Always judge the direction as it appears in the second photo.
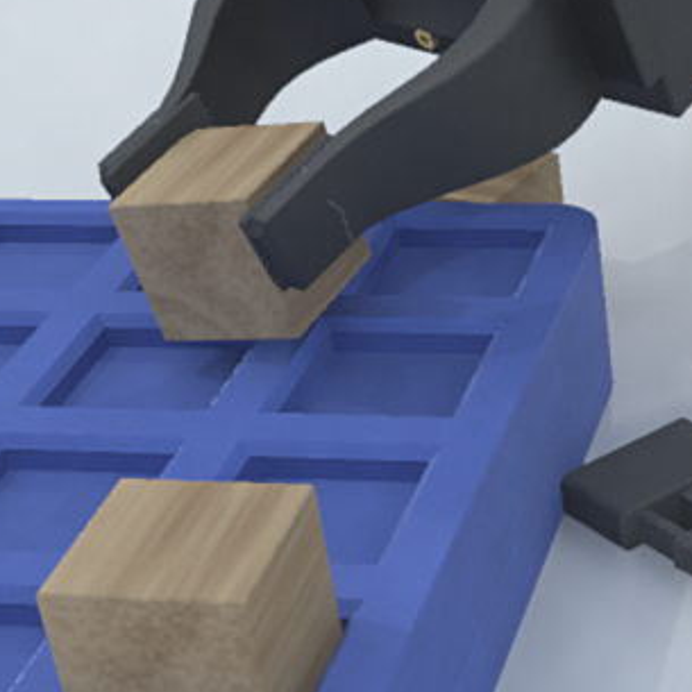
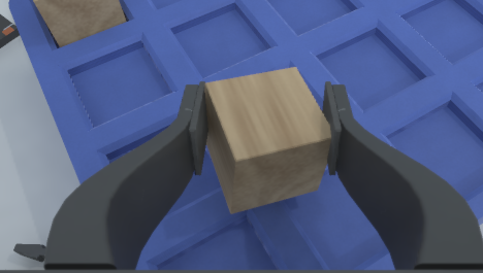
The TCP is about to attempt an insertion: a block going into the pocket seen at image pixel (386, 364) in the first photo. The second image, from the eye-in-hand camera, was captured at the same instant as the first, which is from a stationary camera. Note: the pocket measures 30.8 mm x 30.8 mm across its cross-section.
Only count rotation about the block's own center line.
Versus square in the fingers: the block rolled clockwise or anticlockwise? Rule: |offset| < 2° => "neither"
anticlockwise
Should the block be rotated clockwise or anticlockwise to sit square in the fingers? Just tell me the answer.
clockwise
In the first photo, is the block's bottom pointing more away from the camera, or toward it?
away
